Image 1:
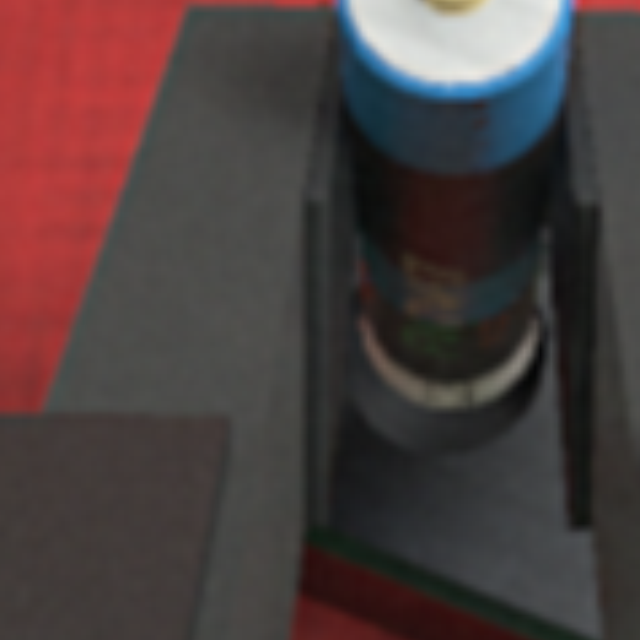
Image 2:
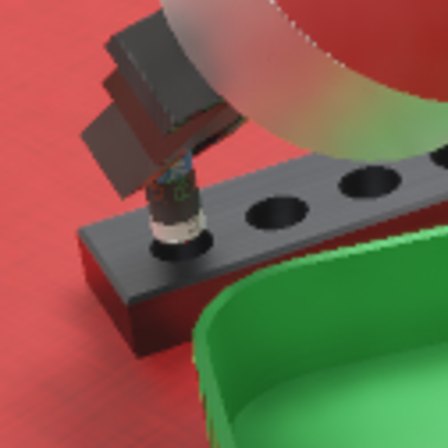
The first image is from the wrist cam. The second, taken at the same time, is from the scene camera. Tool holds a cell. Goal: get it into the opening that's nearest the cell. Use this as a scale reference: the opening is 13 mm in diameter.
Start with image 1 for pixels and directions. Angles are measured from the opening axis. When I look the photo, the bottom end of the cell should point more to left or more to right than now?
left
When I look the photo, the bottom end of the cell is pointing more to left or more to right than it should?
right
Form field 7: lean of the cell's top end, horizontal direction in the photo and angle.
Left, 2°
